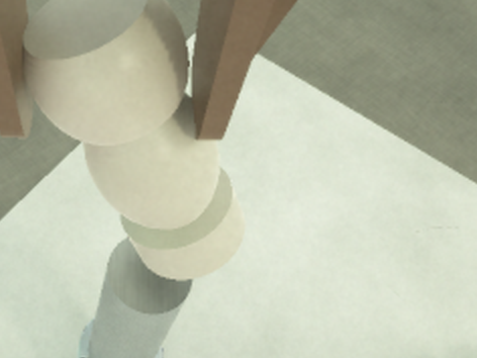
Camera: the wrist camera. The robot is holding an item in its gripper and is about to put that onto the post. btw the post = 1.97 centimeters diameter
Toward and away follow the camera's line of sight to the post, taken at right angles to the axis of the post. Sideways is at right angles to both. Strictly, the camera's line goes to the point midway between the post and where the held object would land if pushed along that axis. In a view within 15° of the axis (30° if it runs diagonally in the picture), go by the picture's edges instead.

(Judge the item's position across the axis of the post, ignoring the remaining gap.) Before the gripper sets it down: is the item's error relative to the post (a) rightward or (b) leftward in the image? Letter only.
a
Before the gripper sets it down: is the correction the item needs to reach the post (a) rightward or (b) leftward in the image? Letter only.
b
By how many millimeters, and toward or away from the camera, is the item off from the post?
7.5 mm away from the camera.
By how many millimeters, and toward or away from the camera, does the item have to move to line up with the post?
7.5 mm toward the camera.
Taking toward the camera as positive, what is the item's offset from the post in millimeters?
-7.5 mm
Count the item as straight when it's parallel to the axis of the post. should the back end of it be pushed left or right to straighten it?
right
